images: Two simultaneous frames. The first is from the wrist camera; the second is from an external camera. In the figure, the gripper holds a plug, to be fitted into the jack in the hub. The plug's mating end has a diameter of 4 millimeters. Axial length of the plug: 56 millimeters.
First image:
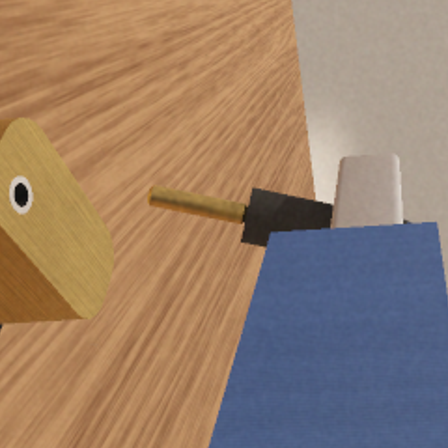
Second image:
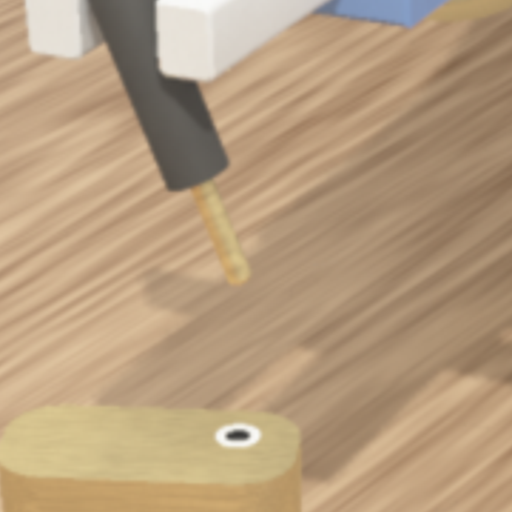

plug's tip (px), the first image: x=149, y=194
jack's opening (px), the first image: x=21, y=194
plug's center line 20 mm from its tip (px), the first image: x=257, y=216
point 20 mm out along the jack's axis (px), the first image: x=123, y=187
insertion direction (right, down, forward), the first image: [-1.00, 0.07, 0.05]
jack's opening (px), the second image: x=237, y=435
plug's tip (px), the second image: x=241, y=280
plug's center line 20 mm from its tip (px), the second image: x=193, y=164
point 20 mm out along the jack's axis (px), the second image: x=233, y=324
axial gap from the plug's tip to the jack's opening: 26.0 mm
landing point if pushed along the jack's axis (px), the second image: x=246, y=426
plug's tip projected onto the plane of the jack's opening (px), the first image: x=12, y=204
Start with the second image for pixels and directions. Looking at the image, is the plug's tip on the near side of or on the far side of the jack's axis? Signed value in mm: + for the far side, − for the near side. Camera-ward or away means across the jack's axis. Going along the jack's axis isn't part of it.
2.9
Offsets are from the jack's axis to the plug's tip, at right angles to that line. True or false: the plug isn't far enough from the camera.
False
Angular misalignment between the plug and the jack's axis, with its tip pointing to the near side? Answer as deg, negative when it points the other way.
7
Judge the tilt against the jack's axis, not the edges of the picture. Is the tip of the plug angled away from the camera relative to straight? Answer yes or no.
no
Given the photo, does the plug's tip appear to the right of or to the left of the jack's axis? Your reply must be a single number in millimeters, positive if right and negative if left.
1.5
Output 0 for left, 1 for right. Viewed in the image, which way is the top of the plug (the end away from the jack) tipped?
0
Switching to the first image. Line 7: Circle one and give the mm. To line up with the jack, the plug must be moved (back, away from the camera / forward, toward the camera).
Back, away from the camera, 2.9 mm
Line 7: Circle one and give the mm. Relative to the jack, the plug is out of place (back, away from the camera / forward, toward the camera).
Forward, toward the camera, 2.9 mm
